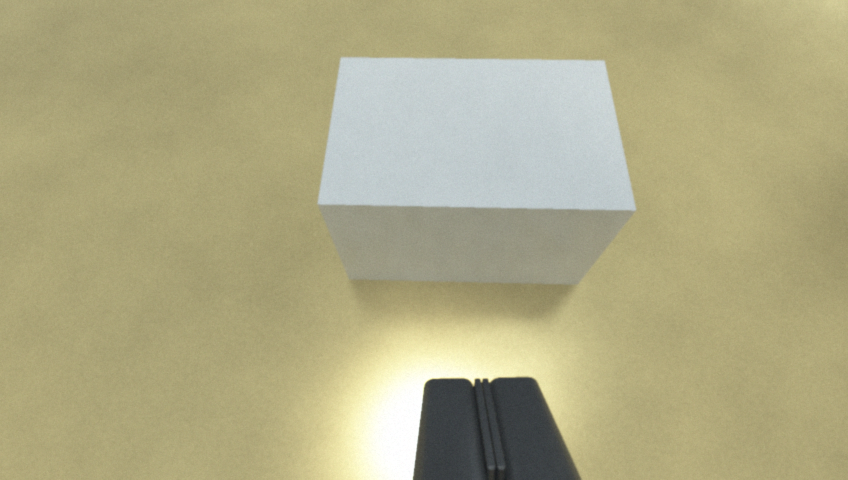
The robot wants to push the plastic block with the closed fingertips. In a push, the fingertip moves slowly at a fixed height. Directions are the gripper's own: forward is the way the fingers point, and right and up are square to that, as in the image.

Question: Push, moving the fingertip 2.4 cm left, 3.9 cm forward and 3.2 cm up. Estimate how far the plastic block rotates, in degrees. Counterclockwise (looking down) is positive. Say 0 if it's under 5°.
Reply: -33
